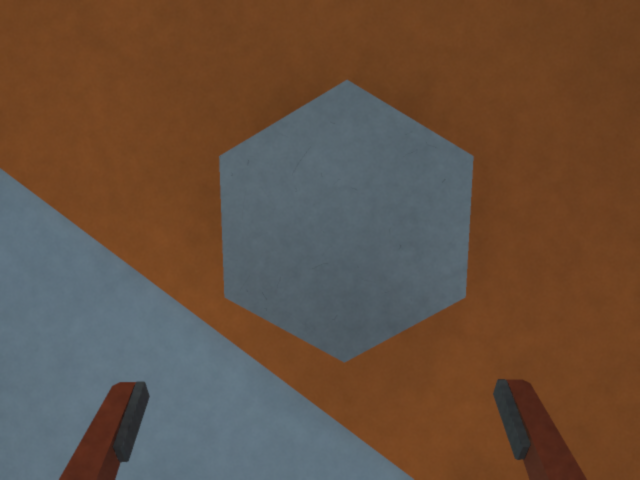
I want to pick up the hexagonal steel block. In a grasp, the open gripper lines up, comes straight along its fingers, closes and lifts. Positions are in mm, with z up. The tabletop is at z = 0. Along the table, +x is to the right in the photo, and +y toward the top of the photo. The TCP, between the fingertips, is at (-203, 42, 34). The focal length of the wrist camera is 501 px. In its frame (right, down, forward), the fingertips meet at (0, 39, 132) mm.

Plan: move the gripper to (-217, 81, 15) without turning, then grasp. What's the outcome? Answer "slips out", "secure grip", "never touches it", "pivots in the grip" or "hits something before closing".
hits something before closing

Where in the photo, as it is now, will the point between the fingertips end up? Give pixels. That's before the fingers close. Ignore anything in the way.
(272, 230)

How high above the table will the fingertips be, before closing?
15 mm
